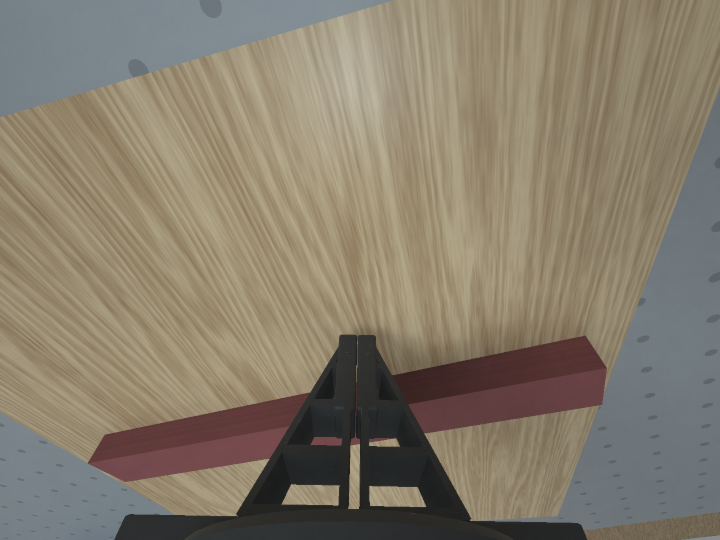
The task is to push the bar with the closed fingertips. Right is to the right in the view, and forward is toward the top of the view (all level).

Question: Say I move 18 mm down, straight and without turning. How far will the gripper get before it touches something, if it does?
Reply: About 6 mm
